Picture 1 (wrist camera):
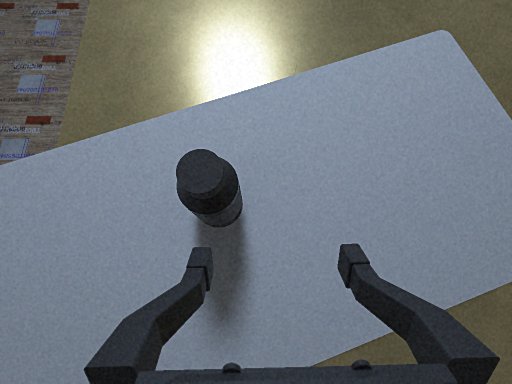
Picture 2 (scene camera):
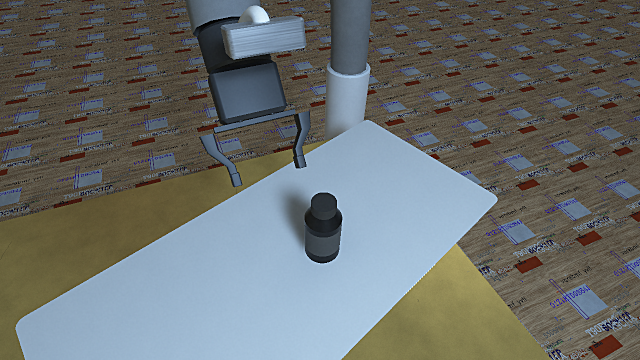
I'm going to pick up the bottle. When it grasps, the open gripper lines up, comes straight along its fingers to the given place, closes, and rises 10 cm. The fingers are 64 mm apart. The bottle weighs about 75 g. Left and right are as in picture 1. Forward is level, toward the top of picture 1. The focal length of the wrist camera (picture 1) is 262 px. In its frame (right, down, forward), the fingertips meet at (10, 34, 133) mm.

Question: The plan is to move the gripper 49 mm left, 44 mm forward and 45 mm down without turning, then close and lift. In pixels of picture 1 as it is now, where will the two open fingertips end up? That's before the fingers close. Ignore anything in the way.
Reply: (157, 197) and (246, 196)

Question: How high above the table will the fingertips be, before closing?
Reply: 50 mm

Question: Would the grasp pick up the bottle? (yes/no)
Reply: yes
